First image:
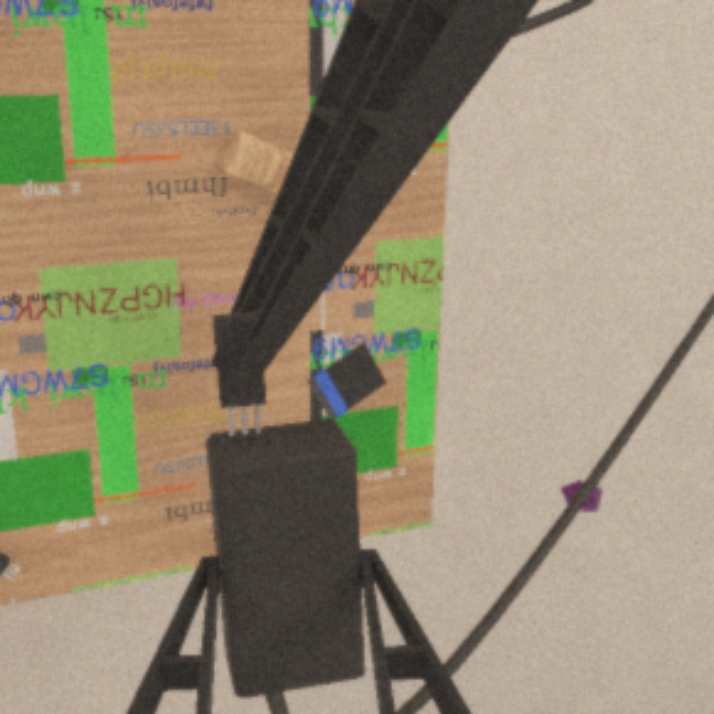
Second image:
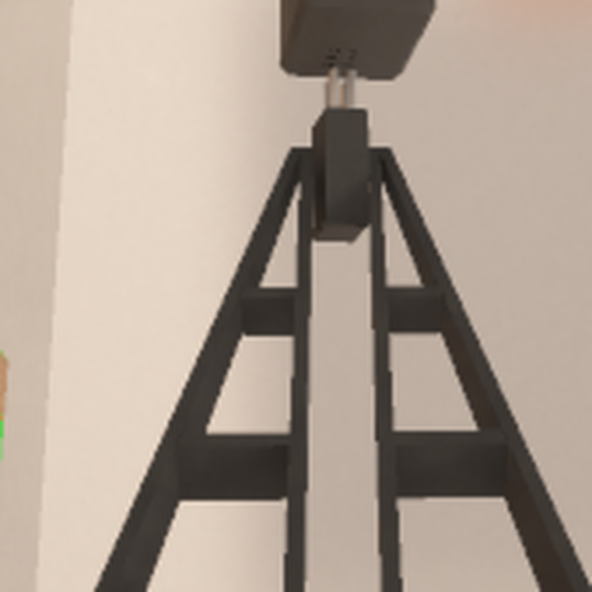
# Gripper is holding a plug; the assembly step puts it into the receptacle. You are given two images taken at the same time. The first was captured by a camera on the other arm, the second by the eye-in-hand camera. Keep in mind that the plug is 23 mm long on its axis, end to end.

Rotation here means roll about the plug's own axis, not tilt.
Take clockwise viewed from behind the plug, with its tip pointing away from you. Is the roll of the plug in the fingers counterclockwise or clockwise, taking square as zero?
clockwise
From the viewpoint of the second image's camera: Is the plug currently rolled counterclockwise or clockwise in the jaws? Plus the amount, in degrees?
clockwise, 13.8 degrees
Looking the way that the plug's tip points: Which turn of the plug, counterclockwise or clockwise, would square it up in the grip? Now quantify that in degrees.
counterclockwise, 13.8 degrees
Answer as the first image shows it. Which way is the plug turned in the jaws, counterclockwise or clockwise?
clockwise
